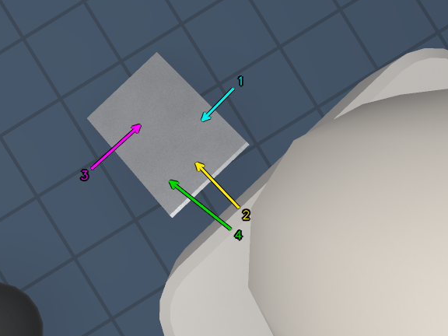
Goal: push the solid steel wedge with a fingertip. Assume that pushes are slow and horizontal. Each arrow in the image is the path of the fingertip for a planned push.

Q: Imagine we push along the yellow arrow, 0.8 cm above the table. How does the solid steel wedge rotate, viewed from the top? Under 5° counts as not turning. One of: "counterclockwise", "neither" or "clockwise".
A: neither
